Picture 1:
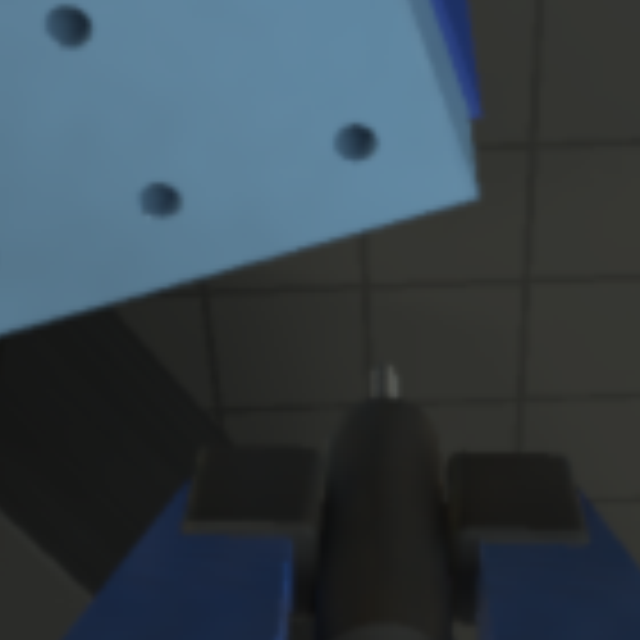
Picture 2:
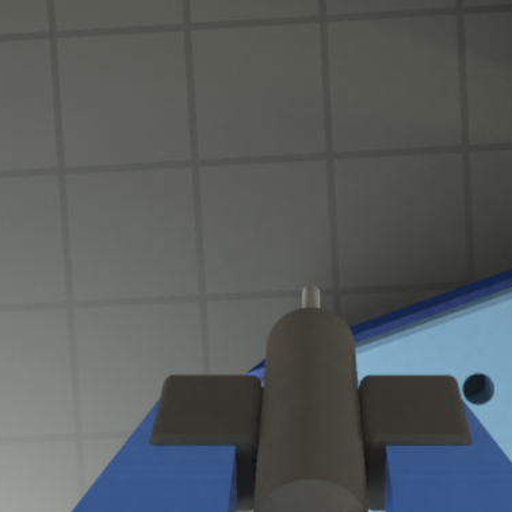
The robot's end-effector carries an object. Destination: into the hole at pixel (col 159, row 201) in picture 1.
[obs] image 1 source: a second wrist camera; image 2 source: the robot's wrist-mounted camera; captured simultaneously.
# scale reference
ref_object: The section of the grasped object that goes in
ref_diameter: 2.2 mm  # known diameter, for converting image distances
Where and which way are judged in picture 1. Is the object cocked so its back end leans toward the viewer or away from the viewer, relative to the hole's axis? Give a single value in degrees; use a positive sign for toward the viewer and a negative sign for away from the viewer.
20
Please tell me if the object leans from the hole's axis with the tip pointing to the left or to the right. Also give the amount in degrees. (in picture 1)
Right, 3 deg
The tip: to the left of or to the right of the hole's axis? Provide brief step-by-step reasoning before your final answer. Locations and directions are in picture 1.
Tip at (383, 362), hole at (159, 201)
Gap along the axis ≈ 8.0 mm
Pushed straight in, it lands at (381, 312)
Its miss has a component of 224.4 px to the right
Scale that way ≈ 9.81 px/mm
Offset = 224.4 / 9.81 = 22.9 mm
=> Right
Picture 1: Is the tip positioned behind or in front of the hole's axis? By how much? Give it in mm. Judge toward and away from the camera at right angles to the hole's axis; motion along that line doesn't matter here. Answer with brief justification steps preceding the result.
Tip at (383, 362), hole at (159, 201)
Gap along the axis ≈ 8.0 mm
Pushed straight in, it lands at (381, 312)
Its miss has a component of 102.9 px away from the viewer
Scale that way ≈ 7.77 px/mm
Offset = 102.9 / 7.77 = 13.2 mm
=> Behind, 13.2 mm
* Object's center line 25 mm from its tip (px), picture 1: (383, 465)
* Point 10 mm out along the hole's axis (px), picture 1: (152, 264)
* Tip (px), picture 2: (310, 284)
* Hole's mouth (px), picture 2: (478, 389)
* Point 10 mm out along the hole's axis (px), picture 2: (485, 395)
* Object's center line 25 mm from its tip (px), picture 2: (310, 361)
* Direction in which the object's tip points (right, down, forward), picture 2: [0.00, -0.41, 0.91]
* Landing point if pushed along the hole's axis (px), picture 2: (313, 284)
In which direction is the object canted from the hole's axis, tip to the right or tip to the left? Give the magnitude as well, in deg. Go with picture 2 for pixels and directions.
Left, 2 deg
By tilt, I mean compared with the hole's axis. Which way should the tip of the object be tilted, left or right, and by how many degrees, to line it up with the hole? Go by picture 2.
Right, 2 degrees
